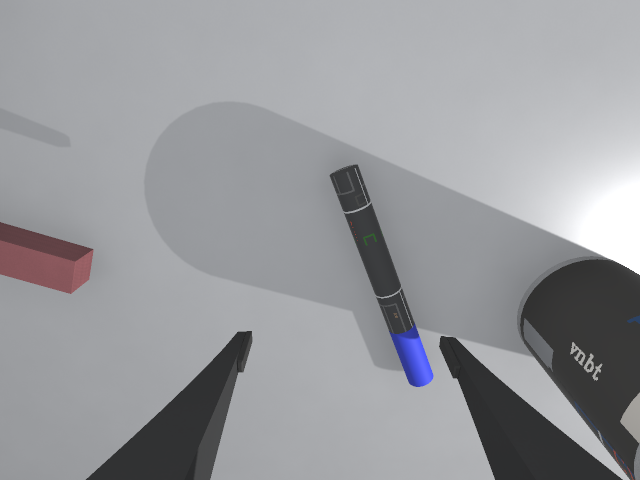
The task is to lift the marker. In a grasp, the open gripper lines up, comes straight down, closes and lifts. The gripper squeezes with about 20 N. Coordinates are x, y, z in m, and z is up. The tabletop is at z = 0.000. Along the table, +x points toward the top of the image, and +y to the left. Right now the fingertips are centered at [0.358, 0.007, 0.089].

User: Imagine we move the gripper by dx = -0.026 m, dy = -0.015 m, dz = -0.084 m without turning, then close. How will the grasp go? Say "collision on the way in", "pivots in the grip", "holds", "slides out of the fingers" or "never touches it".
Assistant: holds

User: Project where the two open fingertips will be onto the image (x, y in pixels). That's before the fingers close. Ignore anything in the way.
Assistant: [302, 296] and [424, 299]

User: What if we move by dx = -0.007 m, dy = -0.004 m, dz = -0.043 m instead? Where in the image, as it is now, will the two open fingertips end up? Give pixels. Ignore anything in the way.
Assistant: [275, 300] and [423, 304]

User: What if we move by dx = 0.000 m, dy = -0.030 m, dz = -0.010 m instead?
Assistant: [329, 322] and [506, 327]
